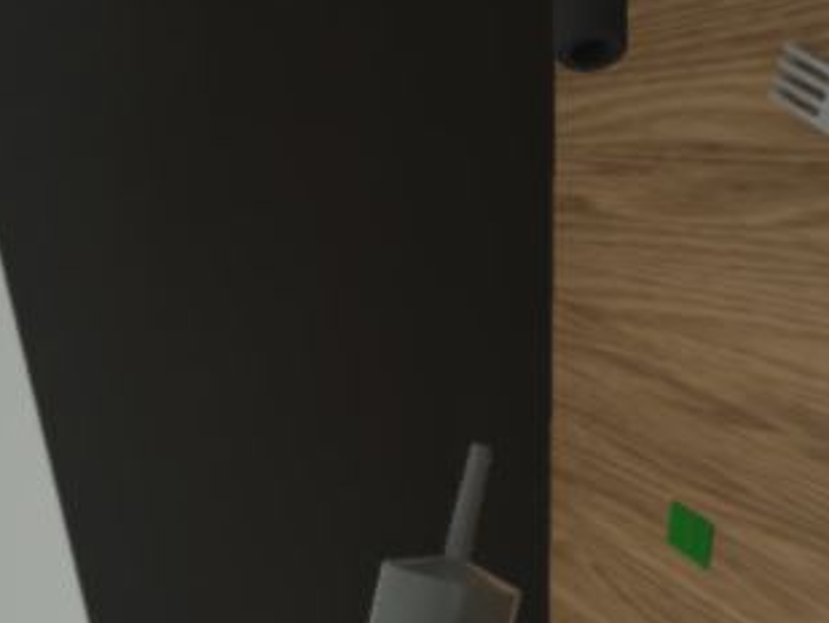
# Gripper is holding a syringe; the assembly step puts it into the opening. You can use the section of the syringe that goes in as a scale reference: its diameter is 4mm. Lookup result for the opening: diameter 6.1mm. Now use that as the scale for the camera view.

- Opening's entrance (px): [591, 52]
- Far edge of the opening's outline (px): [589, 65]
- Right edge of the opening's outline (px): [613, 50]
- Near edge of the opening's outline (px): [592, 39]
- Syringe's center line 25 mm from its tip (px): [447, 593]
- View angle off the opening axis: 59°
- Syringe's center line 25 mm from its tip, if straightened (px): [484, 598]
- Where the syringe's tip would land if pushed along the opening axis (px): [478, 132]

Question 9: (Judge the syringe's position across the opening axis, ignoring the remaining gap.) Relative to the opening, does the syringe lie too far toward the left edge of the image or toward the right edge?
It lies too far toward the left edge.

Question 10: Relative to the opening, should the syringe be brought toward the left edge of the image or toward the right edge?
It should be brought toward the right edge.

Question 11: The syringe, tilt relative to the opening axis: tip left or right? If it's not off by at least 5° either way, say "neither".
Right

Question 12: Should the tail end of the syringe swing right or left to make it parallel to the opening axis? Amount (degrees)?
Right, 14°

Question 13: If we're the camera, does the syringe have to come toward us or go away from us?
toward us

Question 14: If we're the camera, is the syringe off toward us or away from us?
away from us

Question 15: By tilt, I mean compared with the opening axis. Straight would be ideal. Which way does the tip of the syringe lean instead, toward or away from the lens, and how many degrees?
Toward the lens, 5°

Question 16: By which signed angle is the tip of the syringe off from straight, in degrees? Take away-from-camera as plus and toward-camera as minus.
-5°
